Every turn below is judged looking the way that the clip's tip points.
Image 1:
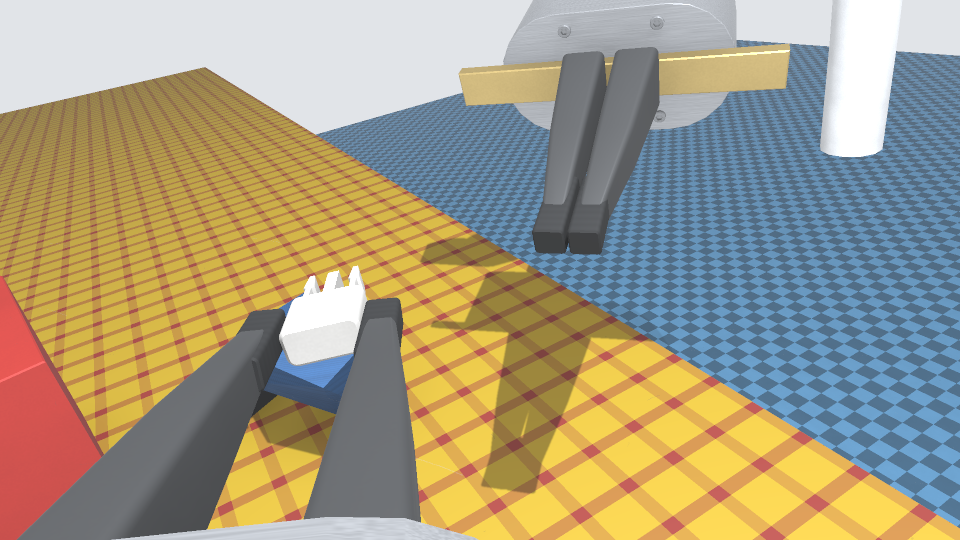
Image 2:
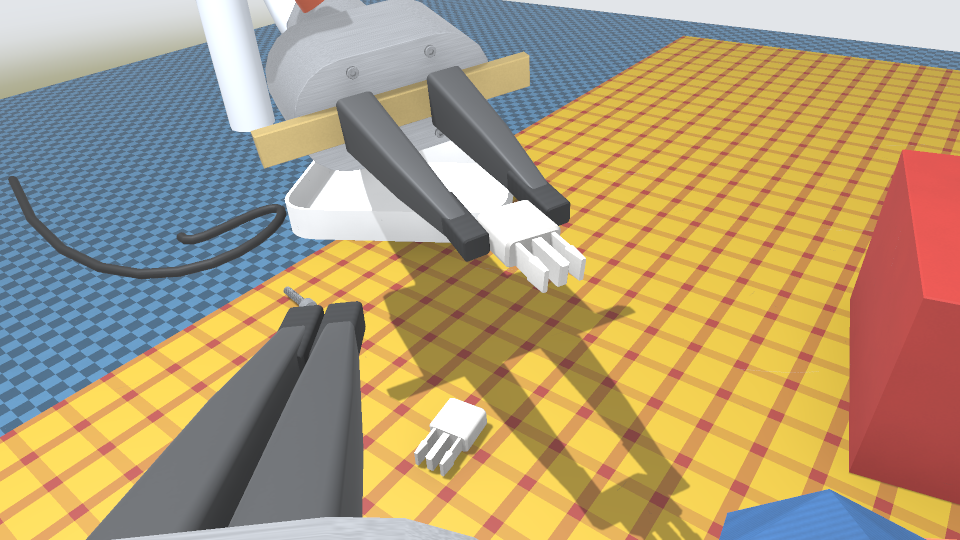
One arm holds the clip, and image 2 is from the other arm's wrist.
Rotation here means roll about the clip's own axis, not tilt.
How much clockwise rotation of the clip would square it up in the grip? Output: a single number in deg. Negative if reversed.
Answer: 7
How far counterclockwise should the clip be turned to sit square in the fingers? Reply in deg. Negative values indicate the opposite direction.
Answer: -7
